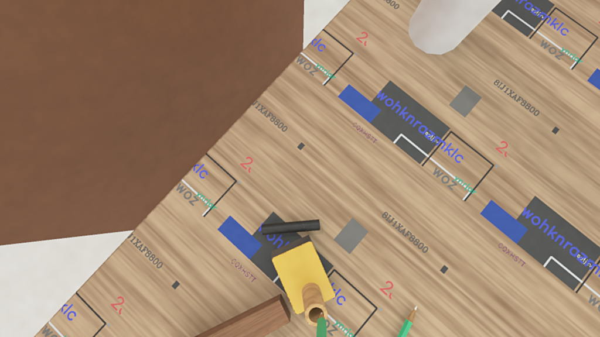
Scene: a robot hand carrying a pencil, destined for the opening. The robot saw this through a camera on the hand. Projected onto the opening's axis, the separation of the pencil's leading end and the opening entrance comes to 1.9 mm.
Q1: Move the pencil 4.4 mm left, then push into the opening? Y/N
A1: No. Swing the pencil's rear end 7° right and 4° away from the camera, pivoting on its leading end. Then make that move, and push it straight in.
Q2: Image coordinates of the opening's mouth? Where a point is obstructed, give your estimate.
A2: [316, 315]
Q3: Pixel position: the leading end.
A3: [321, 312]
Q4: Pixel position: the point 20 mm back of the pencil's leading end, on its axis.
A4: [321, 325]
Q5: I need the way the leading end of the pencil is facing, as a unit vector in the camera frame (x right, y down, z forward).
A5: [0.10, 0.07, 0.99]
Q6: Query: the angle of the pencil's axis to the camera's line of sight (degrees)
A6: 22
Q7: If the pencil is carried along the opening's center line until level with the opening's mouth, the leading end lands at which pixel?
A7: [321, 311]
